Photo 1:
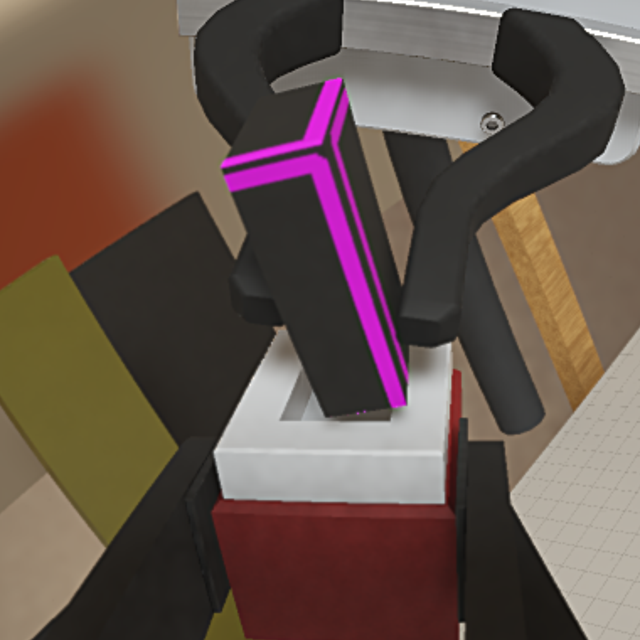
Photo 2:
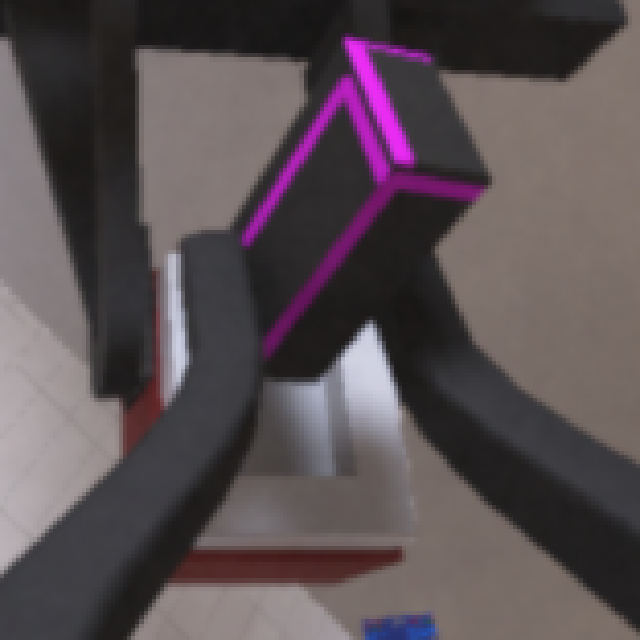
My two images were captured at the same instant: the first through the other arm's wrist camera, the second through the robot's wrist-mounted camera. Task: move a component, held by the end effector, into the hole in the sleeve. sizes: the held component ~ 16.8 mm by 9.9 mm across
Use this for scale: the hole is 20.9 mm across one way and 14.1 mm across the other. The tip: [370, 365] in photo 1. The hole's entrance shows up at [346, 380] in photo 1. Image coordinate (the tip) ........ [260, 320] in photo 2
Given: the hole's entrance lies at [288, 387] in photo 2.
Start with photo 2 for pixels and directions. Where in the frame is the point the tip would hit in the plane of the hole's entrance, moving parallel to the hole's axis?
[247, 337]
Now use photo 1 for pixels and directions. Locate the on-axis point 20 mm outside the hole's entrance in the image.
[335, 239]
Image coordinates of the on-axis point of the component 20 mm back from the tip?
[323, 230]
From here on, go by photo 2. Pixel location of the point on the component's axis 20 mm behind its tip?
[343, 206]
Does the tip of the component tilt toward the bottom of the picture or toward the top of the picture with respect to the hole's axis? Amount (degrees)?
Down, 15 degrees
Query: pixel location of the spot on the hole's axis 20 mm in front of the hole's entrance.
[350, 326]
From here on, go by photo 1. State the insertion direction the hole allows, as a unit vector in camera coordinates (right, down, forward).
[0.00, 0.89, 0.46]
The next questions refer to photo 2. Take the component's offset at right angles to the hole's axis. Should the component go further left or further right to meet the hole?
right
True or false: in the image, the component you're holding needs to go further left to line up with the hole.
False
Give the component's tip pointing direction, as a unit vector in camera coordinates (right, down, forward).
[-0.30, 0.65, 0.70]
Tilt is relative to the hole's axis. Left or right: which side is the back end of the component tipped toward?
Right
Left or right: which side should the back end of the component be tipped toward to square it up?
Left
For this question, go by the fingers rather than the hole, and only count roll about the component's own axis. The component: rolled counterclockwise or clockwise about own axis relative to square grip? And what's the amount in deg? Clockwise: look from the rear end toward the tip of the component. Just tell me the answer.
Counterclockwise, 5 degrees
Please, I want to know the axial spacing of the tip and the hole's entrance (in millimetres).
5.5 mm
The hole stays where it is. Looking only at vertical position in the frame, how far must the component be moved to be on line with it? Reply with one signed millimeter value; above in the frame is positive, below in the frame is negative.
-6.1 mm
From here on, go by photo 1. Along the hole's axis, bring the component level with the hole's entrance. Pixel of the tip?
[373, 404]
